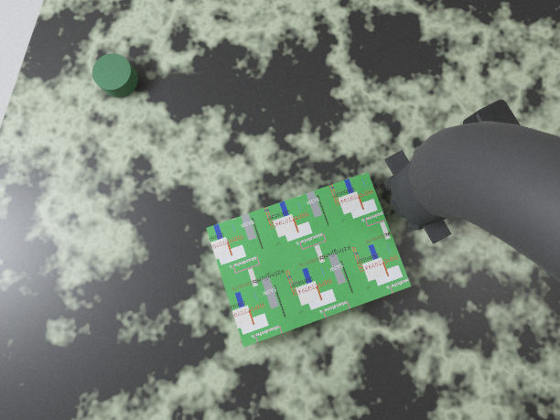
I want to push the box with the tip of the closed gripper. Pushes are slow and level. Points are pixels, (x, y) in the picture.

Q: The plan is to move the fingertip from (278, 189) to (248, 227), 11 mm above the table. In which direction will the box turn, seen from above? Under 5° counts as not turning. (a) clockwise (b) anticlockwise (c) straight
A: b

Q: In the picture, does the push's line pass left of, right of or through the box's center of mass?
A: Left of it

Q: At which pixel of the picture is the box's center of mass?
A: (307, 257)
